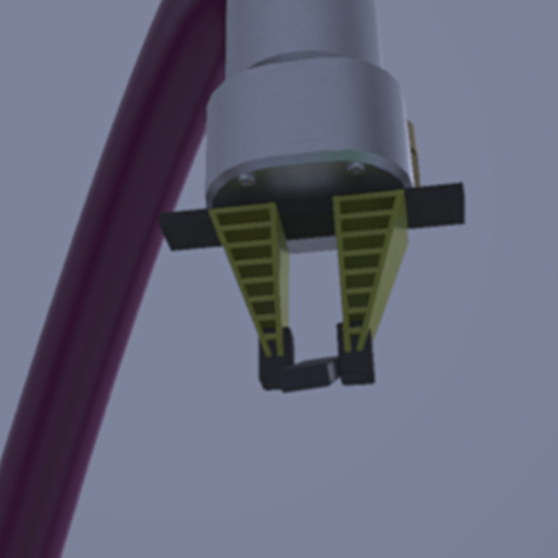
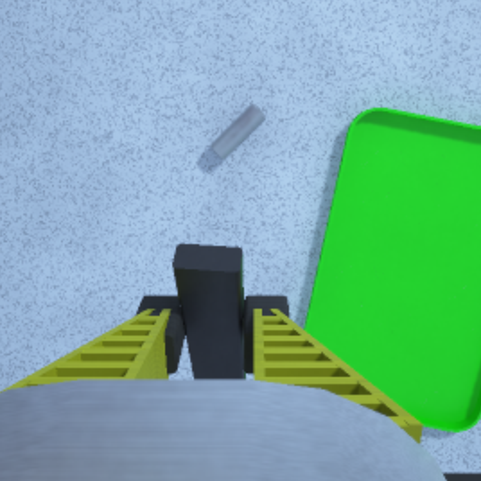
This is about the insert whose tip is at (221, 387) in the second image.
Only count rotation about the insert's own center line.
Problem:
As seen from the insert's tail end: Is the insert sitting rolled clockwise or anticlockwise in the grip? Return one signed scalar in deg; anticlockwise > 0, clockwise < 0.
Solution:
-4.8
